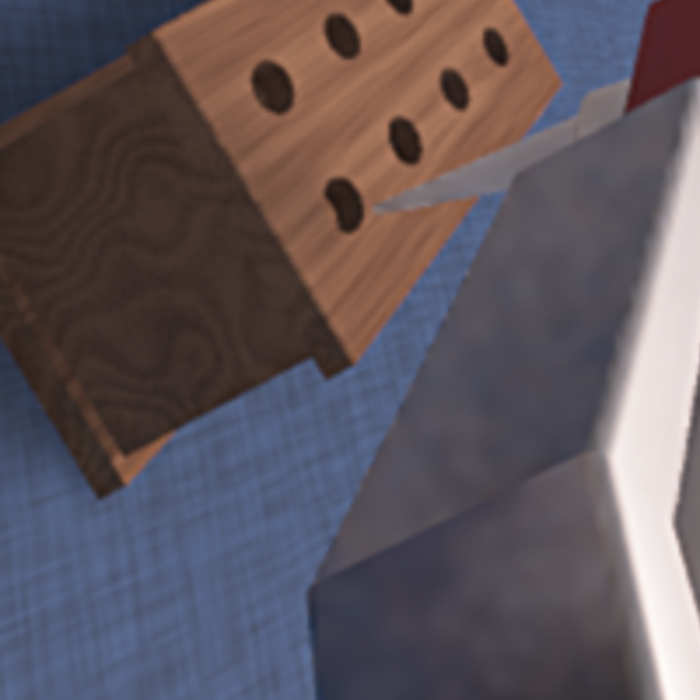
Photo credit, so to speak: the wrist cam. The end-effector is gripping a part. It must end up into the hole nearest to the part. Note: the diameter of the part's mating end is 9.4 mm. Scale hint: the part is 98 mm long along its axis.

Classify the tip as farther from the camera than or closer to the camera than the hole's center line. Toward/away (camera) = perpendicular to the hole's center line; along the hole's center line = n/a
Farther

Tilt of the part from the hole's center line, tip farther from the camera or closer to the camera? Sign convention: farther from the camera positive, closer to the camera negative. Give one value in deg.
8

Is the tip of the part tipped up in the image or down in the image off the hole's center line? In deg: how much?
9 degrees up

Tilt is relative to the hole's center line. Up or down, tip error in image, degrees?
Up 9°

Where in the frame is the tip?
[376, 210]

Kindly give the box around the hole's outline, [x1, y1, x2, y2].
[323, 176, 364, 233]

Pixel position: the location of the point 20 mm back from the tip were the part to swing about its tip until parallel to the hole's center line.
[471, 157]

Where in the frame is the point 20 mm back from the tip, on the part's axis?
[468, 180]

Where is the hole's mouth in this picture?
[343, 204]

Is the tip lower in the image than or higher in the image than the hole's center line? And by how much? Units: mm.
3.4 mm lower

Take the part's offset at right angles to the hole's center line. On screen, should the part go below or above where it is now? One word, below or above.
above
